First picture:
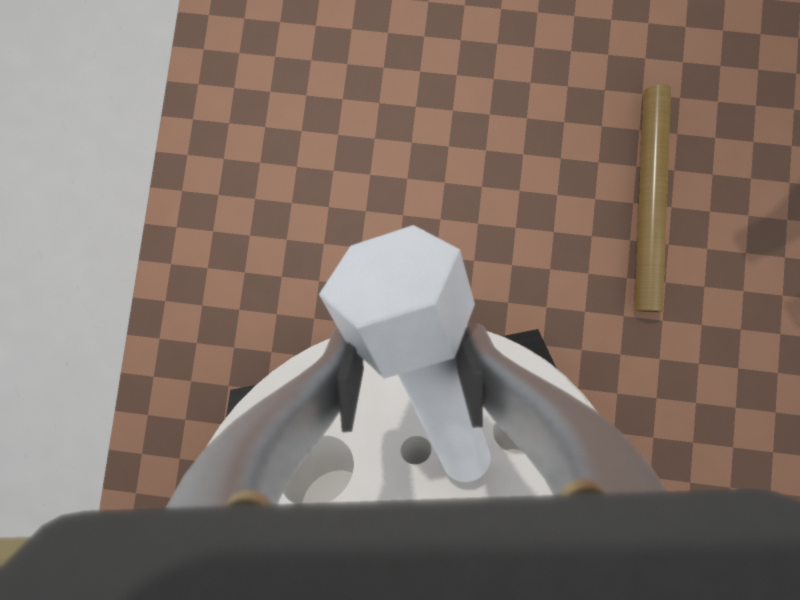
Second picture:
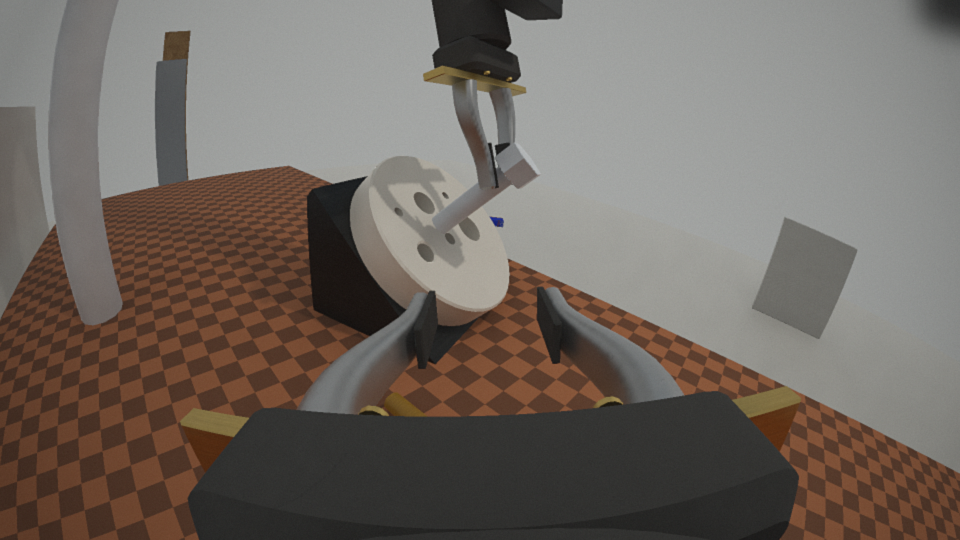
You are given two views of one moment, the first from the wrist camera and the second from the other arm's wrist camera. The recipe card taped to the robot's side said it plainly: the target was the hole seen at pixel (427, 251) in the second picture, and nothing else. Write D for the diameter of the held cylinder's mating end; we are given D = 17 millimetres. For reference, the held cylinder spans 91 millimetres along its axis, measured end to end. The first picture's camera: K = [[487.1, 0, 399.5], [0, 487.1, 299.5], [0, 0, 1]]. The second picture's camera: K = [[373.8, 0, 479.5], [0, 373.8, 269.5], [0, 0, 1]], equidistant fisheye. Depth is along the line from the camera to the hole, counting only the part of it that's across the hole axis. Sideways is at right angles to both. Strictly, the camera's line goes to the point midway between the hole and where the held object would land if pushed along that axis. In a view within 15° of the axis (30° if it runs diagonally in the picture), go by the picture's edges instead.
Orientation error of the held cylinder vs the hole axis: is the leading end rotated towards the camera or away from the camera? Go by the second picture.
towards
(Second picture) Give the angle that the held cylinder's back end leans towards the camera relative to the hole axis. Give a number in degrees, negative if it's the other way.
-8
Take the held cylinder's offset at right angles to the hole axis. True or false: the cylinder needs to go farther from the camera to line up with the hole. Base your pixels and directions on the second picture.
False
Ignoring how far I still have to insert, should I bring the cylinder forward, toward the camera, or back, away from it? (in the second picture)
I should bring it forward.
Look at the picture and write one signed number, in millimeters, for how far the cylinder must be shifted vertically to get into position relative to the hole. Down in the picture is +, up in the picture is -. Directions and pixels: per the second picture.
+10.1 mm
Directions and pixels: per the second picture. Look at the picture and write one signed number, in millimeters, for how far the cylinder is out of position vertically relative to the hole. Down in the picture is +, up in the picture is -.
-10.1 mm
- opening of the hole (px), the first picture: [515, 430]
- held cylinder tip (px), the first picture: [466, 458]
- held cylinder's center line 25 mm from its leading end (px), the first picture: [450, 421]
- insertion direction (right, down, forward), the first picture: [0.15, 0.72, 0.68]
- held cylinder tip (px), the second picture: [439, 225]
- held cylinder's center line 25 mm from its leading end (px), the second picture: [462, 207]
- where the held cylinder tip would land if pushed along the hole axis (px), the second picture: [431, 231]
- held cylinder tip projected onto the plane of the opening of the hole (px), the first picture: [467, 471]
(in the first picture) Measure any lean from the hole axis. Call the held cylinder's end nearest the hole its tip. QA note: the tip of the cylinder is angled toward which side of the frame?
Right
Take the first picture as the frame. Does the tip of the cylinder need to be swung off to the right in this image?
No.
